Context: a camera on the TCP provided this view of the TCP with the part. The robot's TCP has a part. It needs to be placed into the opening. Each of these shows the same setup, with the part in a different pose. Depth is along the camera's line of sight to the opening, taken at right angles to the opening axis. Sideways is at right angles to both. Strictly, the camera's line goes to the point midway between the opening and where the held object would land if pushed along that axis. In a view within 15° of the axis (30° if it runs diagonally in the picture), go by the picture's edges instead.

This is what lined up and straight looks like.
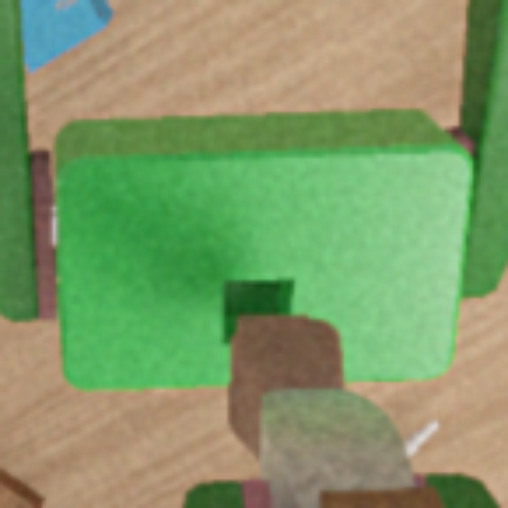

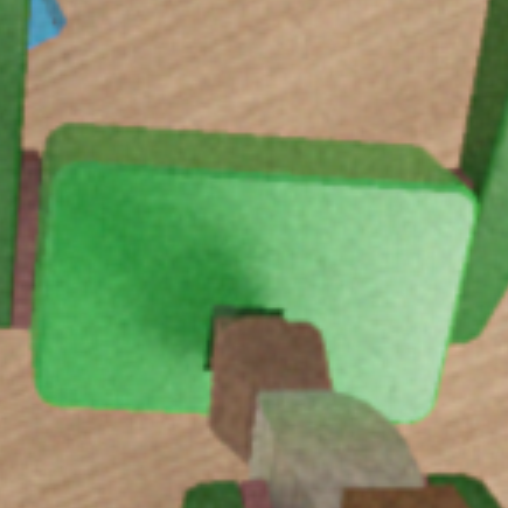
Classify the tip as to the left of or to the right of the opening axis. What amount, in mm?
0.0 mm

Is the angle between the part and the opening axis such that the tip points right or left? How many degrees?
2 degrees left

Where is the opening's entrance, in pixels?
(243, 340)

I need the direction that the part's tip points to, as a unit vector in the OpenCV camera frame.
[-0.09, -0.42, 0.90]

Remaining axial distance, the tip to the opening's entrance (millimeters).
2.3 mm

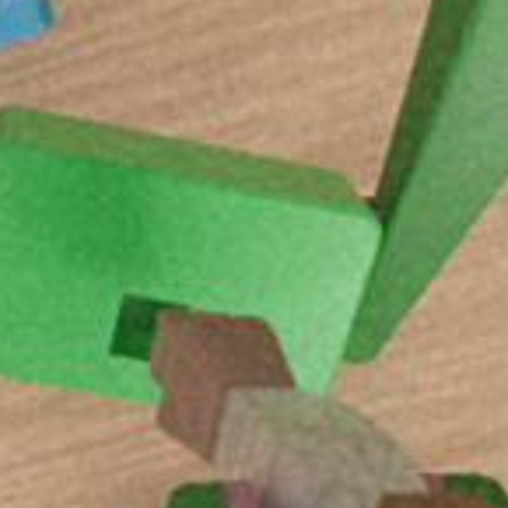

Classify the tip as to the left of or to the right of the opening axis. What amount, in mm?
3.8 mm right

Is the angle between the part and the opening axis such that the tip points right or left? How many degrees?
14 degrees left

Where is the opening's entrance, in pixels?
(148, 330)

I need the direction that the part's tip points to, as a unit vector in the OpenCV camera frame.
[-0.27, -0.44, 0.85]

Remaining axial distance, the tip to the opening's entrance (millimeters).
12.2 mm
